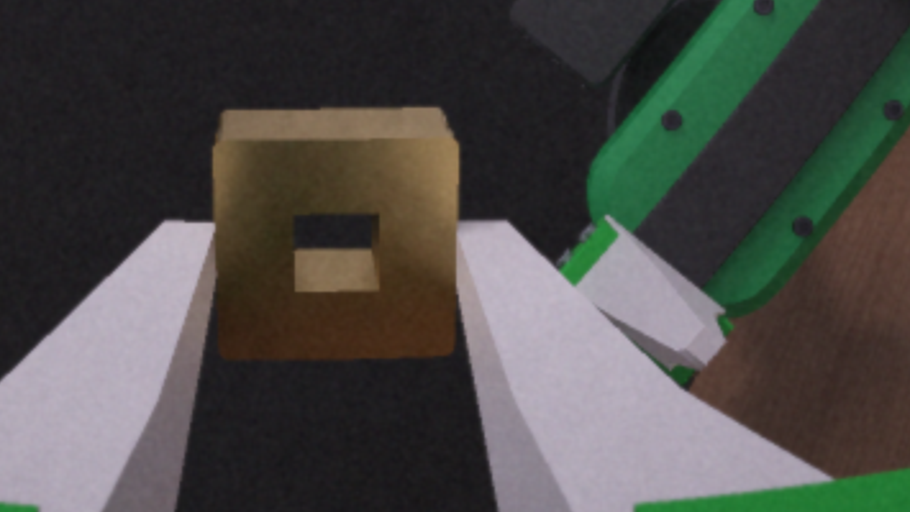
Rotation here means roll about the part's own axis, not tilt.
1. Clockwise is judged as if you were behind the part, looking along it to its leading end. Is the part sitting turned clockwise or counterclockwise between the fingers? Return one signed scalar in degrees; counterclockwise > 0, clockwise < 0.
0
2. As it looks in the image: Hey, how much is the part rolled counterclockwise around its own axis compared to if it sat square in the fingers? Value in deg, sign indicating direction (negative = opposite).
0
